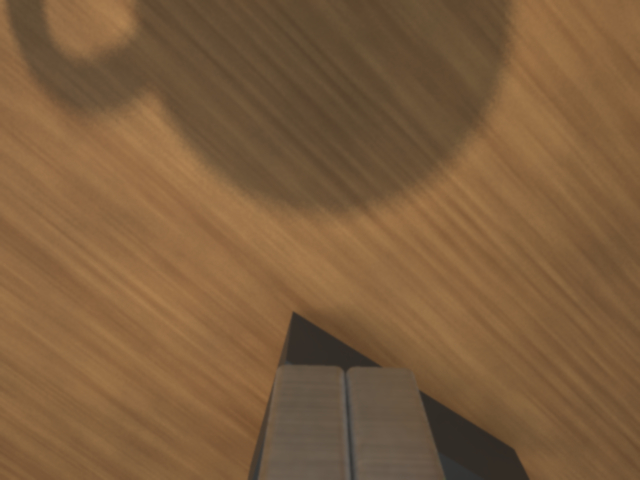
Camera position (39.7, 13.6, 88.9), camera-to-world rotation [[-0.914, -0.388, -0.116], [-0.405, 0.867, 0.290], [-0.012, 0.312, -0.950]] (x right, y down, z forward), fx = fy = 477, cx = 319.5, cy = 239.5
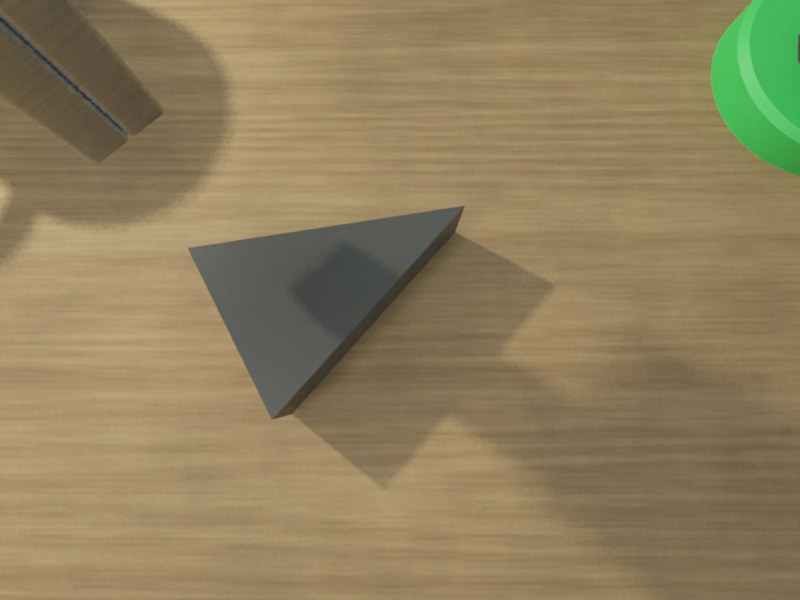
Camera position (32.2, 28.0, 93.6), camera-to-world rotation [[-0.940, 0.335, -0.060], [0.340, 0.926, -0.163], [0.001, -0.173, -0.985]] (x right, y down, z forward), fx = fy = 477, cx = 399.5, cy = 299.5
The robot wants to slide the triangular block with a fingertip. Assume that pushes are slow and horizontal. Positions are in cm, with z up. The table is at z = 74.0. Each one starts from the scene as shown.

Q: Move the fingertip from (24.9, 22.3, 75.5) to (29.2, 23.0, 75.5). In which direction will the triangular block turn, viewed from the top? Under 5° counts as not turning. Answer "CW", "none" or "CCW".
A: none

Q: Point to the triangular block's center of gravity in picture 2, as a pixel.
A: (317, 295)

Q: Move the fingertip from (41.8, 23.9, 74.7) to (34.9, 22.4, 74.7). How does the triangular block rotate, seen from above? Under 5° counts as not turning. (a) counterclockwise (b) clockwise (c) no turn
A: b

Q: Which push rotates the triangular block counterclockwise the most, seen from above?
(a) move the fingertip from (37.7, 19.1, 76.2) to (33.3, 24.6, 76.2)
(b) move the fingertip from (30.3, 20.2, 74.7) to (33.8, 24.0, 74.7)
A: (a)

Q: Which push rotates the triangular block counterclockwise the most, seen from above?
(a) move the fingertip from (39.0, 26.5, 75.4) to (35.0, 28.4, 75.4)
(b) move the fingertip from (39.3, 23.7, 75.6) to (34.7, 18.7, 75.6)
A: (a)

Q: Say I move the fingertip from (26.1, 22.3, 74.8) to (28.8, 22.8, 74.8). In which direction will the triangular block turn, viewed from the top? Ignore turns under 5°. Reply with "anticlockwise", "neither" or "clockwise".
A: neither
